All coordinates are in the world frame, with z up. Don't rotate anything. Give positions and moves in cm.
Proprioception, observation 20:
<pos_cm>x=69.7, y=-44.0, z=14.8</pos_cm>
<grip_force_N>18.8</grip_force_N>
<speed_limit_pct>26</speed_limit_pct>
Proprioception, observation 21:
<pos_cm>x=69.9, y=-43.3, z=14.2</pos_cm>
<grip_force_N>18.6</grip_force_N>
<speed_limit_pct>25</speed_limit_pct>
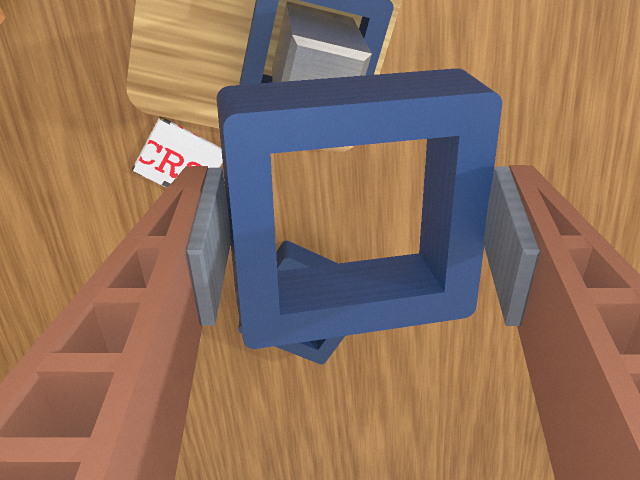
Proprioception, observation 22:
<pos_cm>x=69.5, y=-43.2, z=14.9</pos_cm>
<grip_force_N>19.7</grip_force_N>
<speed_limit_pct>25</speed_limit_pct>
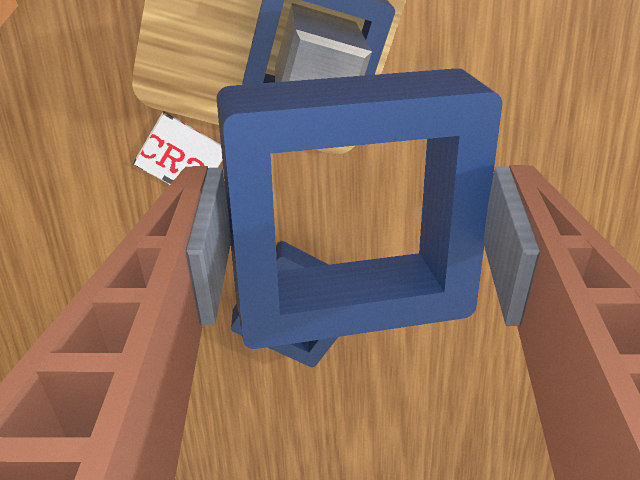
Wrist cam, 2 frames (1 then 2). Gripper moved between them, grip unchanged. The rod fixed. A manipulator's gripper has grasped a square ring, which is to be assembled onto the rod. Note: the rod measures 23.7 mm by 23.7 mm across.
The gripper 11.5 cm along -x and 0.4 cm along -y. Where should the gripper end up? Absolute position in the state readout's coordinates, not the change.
x=58.0, y=-43.6, z=14.9
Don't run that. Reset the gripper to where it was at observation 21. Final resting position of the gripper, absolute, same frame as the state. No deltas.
x=69.9, y=-43.3, z=14.2
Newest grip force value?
19.7 N
